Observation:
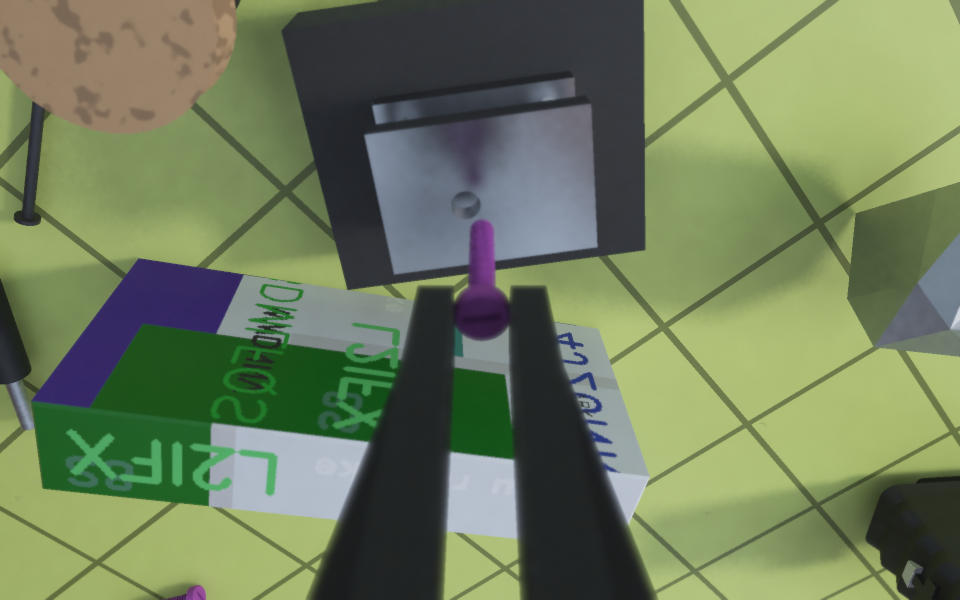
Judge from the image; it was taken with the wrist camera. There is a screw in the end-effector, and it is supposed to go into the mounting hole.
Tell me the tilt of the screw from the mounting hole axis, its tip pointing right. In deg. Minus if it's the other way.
3
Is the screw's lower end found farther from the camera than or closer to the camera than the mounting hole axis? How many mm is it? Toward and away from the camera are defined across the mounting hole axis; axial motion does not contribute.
0.2 mm closer
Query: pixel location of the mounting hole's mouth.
(465, 205)
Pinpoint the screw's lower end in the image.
(481, 229)
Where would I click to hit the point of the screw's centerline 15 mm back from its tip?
(481, 273)
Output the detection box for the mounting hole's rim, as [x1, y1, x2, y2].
[450, 191, 480, 219]
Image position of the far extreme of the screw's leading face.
(482, 240)
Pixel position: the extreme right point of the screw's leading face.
(493, 228)
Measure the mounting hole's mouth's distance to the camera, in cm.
13.1 cm
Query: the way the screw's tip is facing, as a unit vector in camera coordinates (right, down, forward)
[0.00, -0.52, 0.86]
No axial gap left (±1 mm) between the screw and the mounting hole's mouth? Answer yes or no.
no
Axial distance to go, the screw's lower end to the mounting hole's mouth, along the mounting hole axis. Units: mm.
11.1 mm
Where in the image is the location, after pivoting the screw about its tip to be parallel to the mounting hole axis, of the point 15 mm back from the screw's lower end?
(487, 273)
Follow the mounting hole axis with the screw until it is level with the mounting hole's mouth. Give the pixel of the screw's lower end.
(478, 202)
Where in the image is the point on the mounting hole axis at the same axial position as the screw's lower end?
(468, 232)
